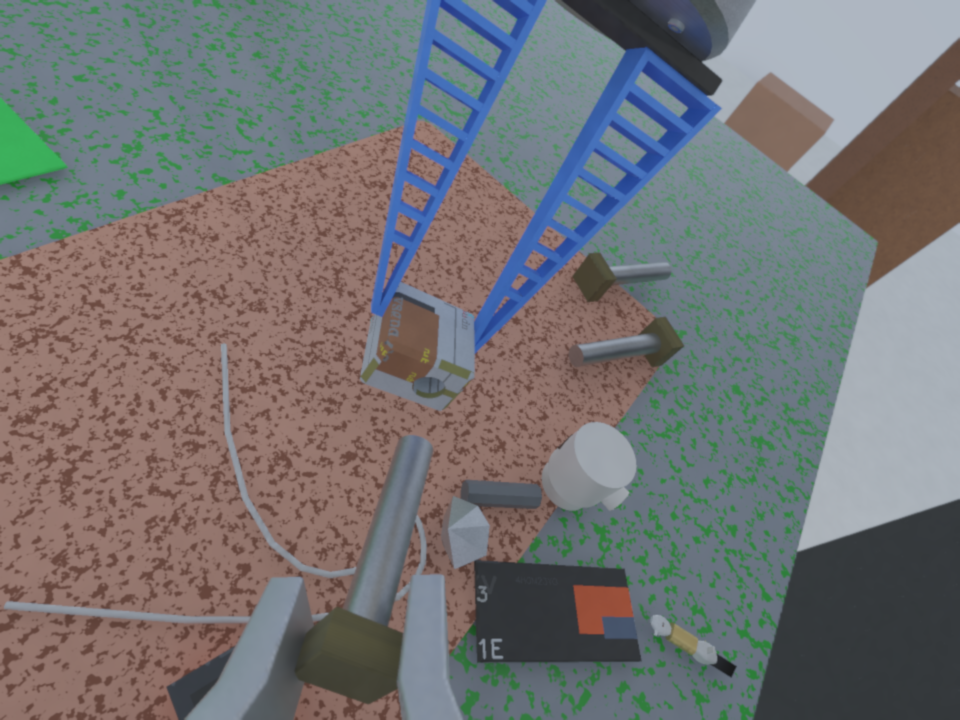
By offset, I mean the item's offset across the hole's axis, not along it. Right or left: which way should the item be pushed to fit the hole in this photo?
It should be pushed to the right.
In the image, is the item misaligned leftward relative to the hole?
Yes
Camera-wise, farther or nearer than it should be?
Nearer
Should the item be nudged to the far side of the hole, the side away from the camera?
Yes
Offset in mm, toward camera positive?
2 mm
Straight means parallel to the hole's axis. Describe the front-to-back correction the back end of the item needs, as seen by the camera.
Leaning away from the camera
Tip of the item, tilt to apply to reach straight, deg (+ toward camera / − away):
5.9°
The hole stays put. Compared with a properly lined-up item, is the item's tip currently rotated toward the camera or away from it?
The tip is rotated 5.9° away from the camera.
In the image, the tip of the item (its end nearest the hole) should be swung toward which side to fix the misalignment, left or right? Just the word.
left
